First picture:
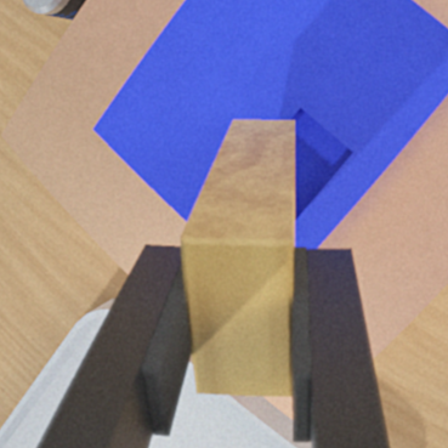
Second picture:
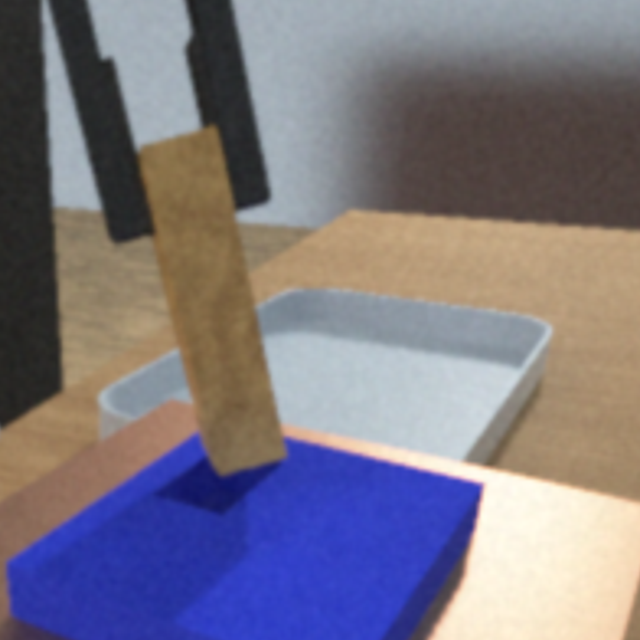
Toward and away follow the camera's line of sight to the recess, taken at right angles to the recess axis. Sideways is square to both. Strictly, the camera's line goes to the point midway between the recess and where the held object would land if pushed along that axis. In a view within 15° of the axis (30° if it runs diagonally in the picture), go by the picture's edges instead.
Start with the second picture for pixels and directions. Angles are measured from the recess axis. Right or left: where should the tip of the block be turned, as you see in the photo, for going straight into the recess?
left
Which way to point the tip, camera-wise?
Away from the camera.
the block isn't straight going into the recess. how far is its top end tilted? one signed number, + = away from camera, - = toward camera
+9°
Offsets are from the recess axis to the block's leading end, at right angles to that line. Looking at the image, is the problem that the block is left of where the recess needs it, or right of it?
It's right of it.
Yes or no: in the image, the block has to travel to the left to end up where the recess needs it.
Yes
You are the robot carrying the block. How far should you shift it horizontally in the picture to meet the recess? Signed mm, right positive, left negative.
-5.3 mm
